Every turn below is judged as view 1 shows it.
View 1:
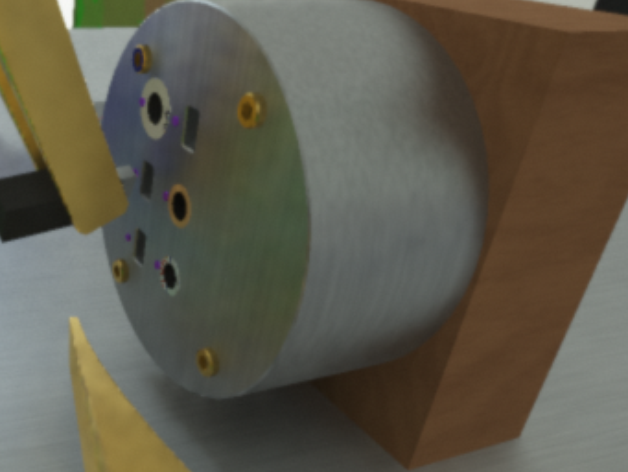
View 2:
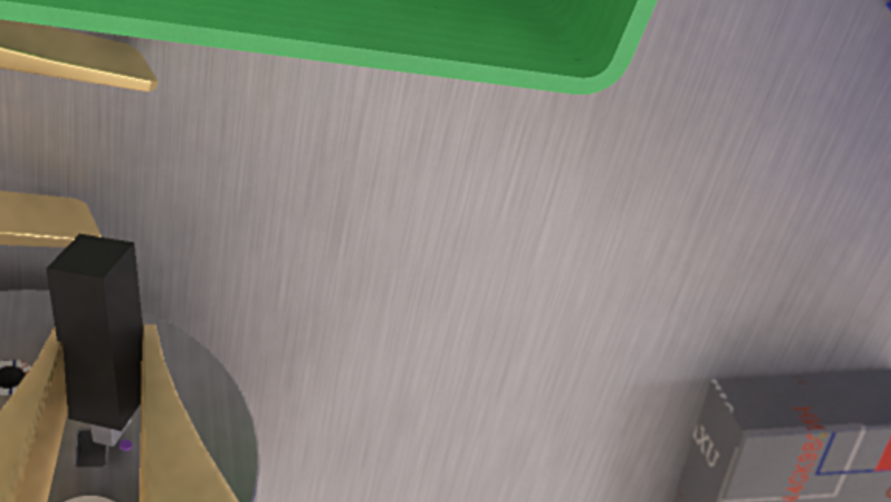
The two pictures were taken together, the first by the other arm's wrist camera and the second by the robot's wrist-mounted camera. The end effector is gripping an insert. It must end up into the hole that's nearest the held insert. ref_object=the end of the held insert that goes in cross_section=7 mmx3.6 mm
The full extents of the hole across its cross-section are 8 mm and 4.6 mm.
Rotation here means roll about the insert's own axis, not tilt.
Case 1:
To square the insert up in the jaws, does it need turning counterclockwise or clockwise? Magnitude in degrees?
25° counterclockwise
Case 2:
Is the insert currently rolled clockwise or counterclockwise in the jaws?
Clockwise
